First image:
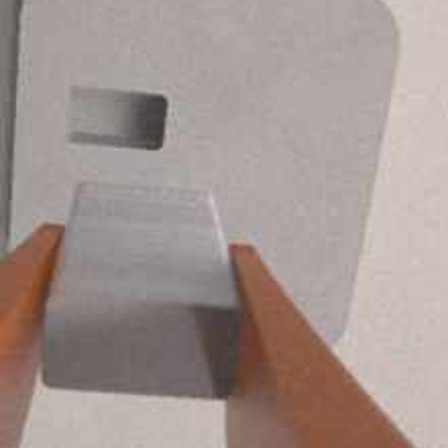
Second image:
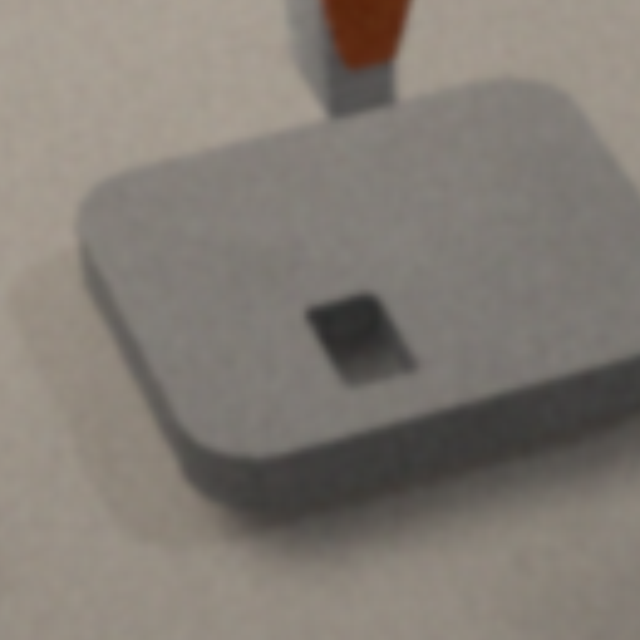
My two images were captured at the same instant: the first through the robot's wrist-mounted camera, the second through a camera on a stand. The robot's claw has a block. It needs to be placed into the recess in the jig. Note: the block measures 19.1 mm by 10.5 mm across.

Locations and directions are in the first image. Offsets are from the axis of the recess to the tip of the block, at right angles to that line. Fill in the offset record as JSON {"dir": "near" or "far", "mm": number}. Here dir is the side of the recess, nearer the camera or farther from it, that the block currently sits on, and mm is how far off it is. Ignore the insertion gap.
{"dir": "far", "mm": 0.8}
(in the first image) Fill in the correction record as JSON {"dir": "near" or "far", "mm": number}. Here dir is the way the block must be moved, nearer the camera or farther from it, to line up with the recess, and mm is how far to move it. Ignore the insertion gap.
{"dir": "near", "mm": 0.8}
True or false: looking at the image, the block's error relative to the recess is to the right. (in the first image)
True
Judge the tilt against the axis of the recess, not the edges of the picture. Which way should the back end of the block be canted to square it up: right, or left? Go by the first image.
It should be canted left.
